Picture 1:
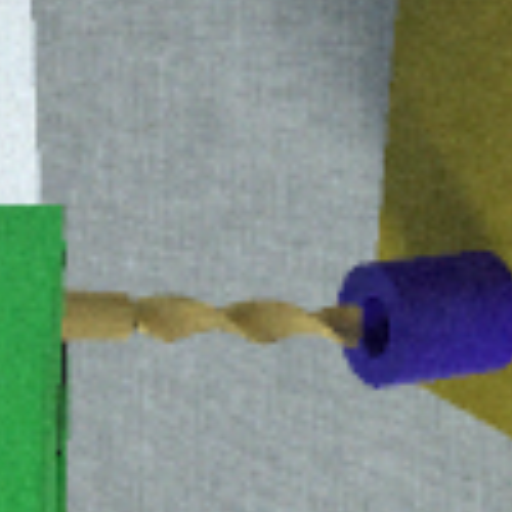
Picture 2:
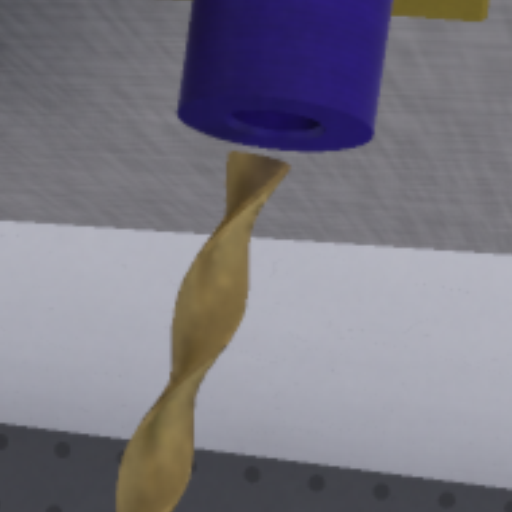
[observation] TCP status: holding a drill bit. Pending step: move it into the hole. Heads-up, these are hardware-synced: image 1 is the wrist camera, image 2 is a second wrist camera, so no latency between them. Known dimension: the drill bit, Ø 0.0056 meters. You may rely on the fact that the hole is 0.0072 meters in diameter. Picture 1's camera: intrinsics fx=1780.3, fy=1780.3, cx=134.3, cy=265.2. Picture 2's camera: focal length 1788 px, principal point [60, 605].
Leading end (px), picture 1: [355, 325]
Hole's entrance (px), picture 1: [370, 325]
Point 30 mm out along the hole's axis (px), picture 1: [159, 353]
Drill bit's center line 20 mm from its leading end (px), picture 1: [225, 320]
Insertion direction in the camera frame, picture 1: [0.90, -0.10, 0.44]
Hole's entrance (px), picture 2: [274, 125]
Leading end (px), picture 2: [259, 159]
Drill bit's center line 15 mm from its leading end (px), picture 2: [200, 336]
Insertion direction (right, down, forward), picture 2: [0.14, -0.99, -0.02]
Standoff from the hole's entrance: 3 mm
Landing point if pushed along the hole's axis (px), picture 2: [264, 120]
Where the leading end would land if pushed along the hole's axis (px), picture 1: [376, 323]
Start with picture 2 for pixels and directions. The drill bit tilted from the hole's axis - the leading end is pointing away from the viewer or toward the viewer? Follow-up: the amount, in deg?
4 degrees away
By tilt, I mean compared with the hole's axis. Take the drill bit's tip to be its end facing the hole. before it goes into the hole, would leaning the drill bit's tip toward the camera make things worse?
no
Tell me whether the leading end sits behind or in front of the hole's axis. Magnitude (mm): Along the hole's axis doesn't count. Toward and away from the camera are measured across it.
1 mm in front
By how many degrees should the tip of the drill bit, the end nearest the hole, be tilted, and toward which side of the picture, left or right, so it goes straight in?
10° to the left
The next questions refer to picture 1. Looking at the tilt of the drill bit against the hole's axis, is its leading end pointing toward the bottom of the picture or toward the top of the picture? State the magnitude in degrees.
7 degrees down
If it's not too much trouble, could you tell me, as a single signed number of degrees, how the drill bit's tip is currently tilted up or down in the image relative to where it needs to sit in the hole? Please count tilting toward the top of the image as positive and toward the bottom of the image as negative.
-7°
